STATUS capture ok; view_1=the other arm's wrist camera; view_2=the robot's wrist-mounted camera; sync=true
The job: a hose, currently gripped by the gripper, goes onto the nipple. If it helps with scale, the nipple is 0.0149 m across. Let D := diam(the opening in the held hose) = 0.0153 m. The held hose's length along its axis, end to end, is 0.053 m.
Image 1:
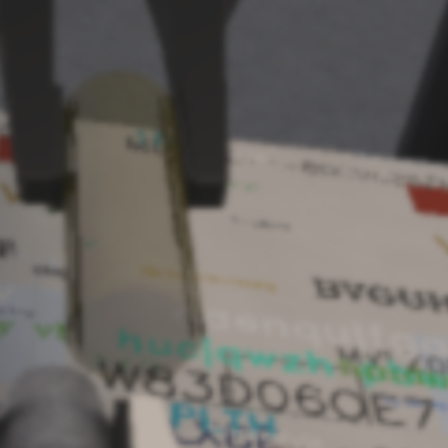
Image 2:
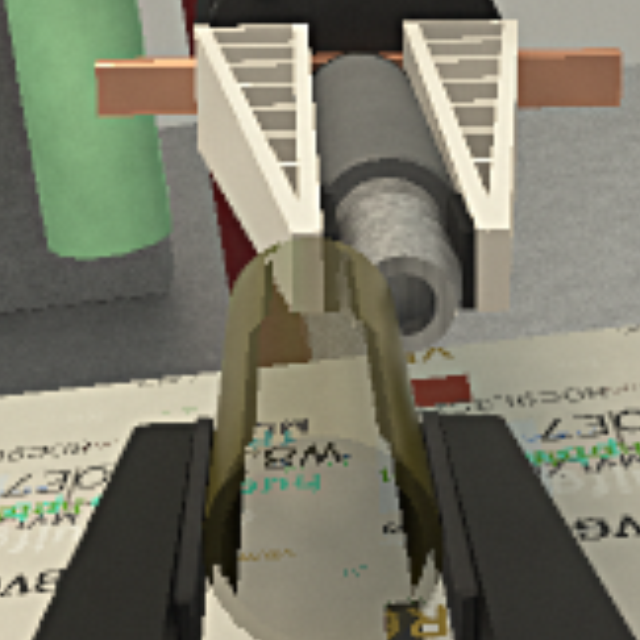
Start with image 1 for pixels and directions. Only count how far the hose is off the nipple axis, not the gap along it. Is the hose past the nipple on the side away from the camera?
No
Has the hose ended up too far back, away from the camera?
No
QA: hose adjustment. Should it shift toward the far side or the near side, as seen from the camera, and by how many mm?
Far side, 1.5 mm
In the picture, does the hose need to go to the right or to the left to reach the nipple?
It needs to go to the left.
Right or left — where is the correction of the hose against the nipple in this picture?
Left
